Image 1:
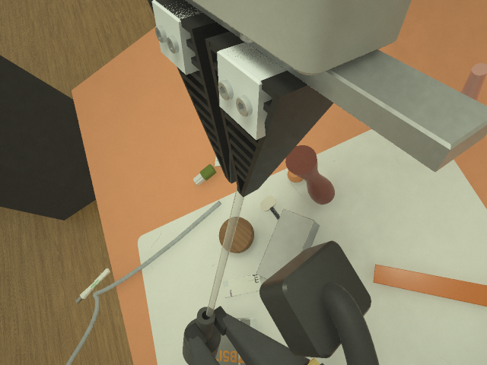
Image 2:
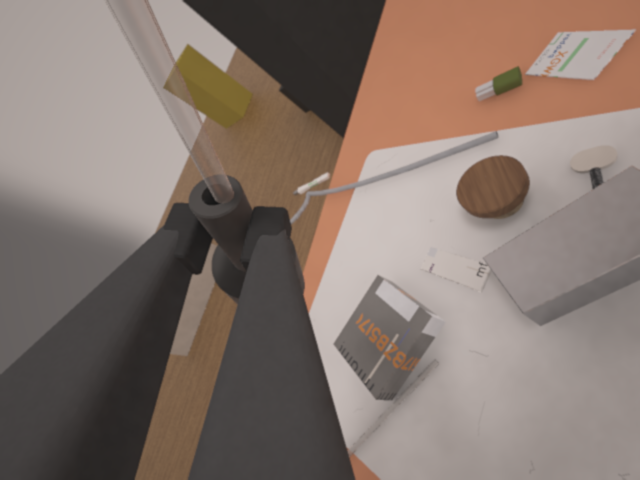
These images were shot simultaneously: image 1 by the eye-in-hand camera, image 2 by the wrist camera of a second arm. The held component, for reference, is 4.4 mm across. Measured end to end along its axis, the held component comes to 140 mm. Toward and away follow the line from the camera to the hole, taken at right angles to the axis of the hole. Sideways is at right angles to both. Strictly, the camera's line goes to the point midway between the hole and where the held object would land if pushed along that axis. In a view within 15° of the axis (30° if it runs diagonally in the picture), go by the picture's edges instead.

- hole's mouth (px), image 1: x=206, y=315
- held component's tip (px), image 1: x=209, y=313
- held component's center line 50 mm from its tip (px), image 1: x=219, y=273
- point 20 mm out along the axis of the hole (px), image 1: x=208, y=301
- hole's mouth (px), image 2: x=214, y=194
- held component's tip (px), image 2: x=224, y=195
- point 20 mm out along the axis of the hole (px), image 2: x=170, y=122
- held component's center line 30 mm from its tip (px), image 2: x=157, y=62
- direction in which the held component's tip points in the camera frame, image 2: [0.01, 0.47, 0.88]
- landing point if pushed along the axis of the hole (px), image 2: x=224, y=195
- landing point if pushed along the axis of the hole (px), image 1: x=209, y=313
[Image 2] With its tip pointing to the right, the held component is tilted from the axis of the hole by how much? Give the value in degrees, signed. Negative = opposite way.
-2
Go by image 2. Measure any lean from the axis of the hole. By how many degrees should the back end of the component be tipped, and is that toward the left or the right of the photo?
2°, toward the left.
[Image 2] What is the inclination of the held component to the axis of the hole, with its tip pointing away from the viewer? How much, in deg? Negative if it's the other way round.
1
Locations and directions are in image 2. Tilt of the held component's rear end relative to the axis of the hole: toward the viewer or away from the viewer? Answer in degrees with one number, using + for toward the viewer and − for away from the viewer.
1
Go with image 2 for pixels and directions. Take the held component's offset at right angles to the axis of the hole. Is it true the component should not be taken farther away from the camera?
No
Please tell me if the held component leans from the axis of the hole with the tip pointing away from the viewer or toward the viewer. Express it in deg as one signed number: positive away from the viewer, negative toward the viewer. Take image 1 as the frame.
-2
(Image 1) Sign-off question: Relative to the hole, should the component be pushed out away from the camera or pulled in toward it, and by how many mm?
In toward the camera, 1 mm
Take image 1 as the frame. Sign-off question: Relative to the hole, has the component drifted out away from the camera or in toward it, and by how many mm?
Out away from the camera, 1 mm
